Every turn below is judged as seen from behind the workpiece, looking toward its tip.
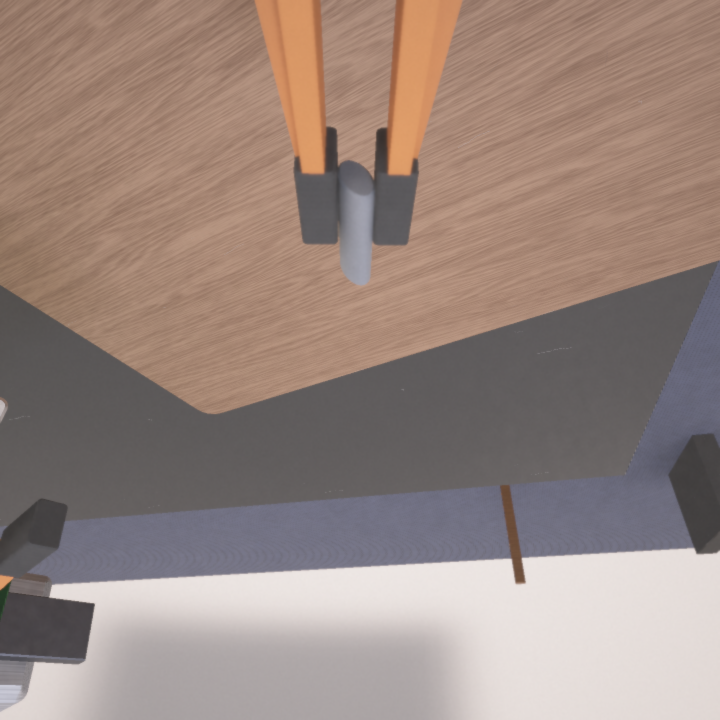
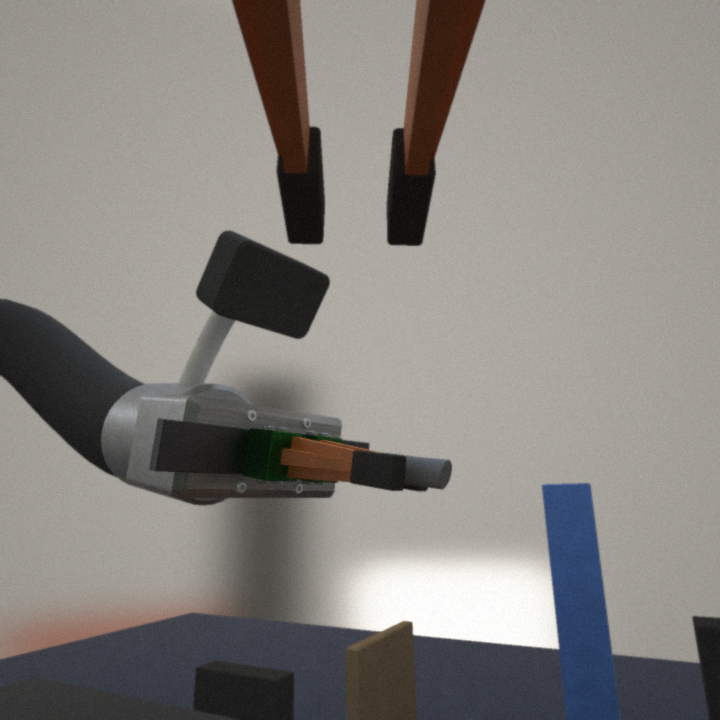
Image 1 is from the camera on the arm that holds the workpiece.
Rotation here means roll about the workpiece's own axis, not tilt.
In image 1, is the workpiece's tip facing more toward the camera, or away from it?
away
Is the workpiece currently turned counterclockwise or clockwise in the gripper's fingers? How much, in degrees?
counterclockwise, 25°
